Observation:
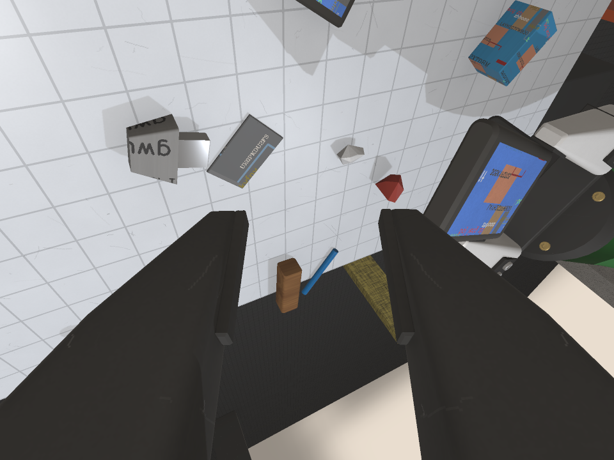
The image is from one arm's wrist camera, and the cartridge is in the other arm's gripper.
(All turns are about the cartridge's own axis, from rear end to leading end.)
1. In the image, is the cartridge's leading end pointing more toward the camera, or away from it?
toward
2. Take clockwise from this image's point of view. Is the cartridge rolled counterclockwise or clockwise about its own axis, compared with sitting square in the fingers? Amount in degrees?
10° counterclockwise
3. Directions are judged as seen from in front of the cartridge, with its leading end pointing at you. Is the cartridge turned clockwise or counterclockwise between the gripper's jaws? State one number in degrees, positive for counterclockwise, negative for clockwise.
10
